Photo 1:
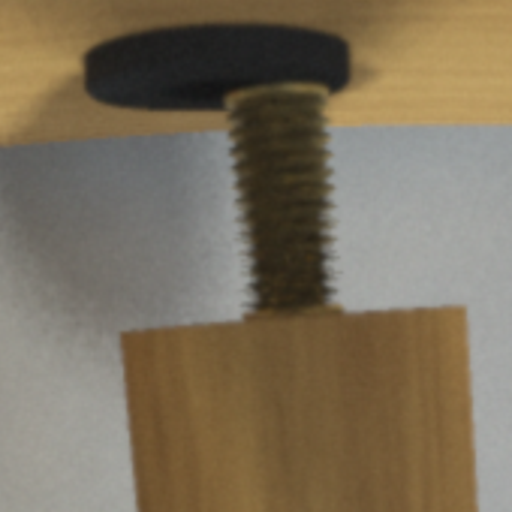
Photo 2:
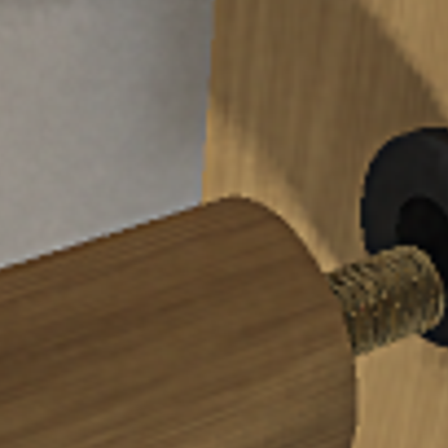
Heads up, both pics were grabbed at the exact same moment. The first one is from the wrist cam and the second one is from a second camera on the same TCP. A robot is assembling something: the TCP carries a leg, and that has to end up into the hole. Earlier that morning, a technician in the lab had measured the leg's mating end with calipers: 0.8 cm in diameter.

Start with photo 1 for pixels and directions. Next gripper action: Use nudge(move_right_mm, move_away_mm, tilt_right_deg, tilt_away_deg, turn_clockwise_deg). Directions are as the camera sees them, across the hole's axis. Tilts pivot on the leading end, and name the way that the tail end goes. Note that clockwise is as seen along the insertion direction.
nudge(-4.3, 0.5, -3, -2, 0)
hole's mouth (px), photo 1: (218, 90)
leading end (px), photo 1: (276, 91)
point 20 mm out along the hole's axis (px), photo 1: (226, 354)
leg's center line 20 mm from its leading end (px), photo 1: (296, 355)
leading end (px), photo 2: (419, 285)
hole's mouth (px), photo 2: (427, 242)
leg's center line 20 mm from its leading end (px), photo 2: (239, 352)
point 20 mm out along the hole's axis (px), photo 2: (250, 303)
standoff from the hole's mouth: 0.3 mm
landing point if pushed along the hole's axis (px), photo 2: (422, 284)
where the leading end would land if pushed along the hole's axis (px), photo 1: (276, 87)
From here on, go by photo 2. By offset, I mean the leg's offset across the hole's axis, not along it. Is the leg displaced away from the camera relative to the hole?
Yes
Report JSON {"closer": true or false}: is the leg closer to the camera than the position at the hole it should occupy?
{"closer": false}
